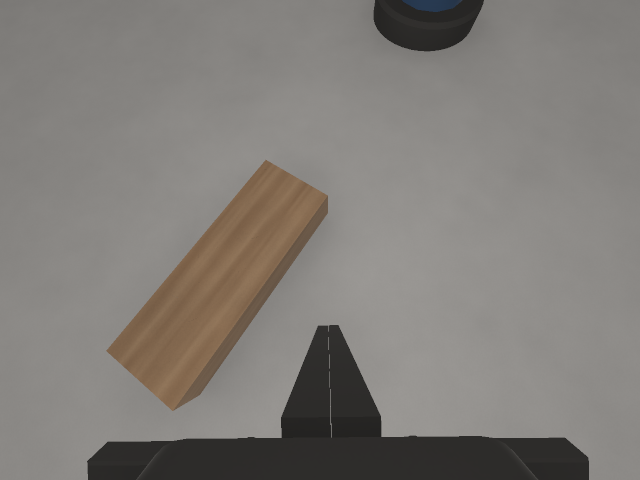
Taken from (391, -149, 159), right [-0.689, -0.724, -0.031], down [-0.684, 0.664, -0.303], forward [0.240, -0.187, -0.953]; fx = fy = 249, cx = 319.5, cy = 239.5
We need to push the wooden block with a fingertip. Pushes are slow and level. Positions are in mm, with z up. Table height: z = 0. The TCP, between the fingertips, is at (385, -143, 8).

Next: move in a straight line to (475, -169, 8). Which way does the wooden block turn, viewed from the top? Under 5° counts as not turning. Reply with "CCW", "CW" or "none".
CCW

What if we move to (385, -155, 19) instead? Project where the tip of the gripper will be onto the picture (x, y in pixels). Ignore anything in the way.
(344, 320)
